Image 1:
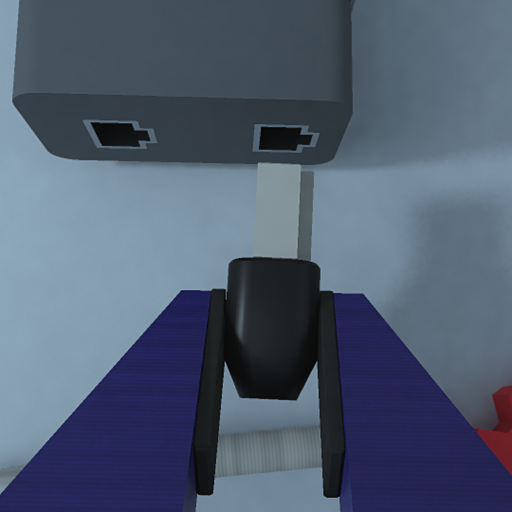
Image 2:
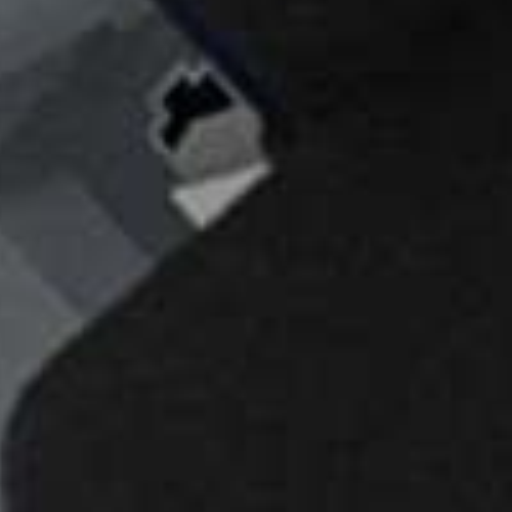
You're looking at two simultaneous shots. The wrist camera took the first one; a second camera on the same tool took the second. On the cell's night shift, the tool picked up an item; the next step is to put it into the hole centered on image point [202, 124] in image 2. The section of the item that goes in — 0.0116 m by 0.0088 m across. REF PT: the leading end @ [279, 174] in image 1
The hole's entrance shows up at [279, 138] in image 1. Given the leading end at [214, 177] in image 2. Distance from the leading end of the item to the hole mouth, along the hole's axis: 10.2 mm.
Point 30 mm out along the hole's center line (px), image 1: [278, 306]
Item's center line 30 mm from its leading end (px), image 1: [269, 362]
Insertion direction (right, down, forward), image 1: [0.01, -0.98, 0.18]
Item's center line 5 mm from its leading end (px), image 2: [246, 166]
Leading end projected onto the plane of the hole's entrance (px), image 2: [154, 199]
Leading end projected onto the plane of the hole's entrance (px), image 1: [279, 113]
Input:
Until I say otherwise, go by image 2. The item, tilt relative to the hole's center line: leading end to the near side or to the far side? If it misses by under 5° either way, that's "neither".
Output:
neither
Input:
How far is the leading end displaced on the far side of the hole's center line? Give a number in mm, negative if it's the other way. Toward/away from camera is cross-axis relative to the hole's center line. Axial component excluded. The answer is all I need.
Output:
-10.5
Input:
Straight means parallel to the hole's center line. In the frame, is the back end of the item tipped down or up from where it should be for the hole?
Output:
down
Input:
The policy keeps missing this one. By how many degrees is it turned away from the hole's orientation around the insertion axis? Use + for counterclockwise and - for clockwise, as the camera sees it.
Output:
3°
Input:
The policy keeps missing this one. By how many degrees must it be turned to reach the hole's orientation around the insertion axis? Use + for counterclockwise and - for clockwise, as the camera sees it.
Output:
-3°
